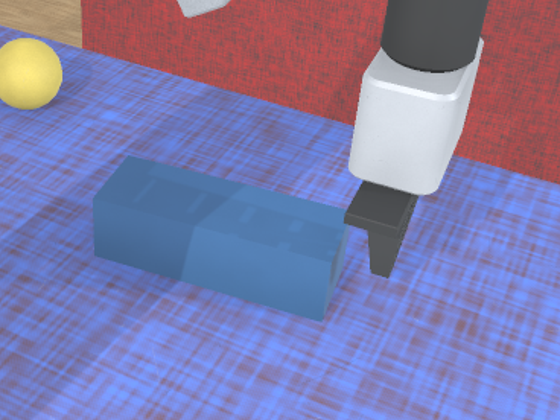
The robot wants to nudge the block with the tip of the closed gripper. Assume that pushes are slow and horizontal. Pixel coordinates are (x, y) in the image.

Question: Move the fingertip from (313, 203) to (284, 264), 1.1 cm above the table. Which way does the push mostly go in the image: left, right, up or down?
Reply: down

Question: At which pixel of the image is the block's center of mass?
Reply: (219, 234)

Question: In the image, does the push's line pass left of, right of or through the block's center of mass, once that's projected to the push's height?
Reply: Right of it

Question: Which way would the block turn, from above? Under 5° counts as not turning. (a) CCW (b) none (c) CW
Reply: c
